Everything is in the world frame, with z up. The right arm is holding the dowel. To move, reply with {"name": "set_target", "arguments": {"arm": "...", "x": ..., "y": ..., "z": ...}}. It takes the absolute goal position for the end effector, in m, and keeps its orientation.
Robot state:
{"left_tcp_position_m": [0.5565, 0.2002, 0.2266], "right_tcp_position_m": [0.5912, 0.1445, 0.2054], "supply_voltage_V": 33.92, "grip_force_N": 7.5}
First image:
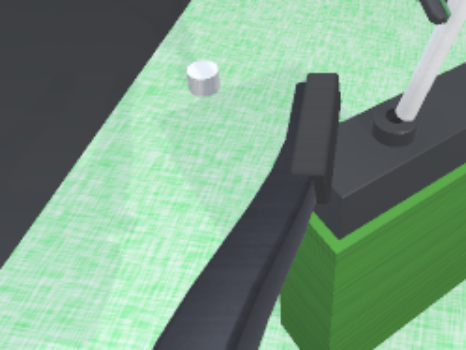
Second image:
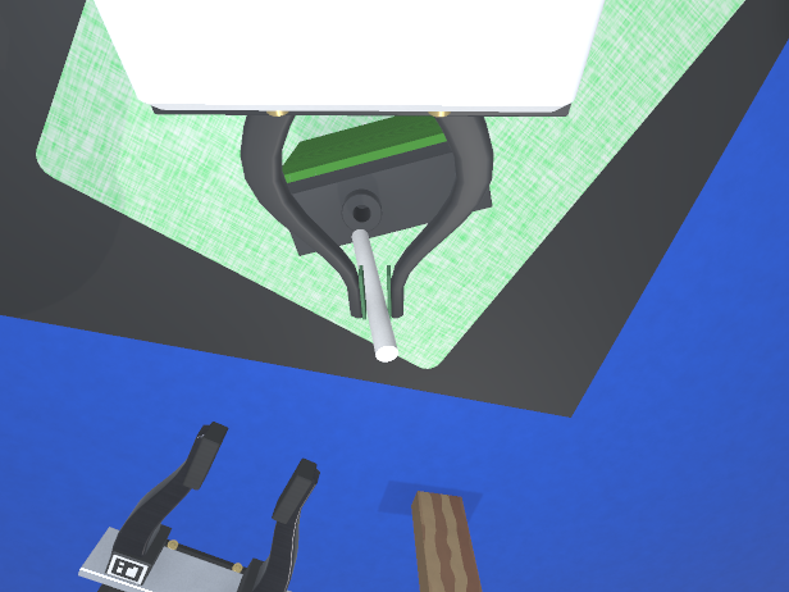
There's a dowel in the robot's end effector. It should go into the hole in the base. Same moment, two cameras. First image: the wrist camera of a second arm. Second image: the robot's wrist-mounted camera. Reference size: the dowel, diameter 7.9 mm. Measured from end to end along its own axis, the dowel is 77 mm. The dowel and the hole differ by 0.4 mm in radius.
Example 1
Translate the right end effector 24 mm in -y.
{"name": "set_target", "arguments": {"arm": "right", "x": 0.5912, "y": 0.1205, "z": 0.2054}}
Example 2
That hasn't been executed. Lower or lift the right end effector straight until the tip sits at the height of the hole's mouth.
{"name": "set_target", "arguments": {"arm": "right", "x": 0.5912, "y": 0.1445, "z": 0.1963}}
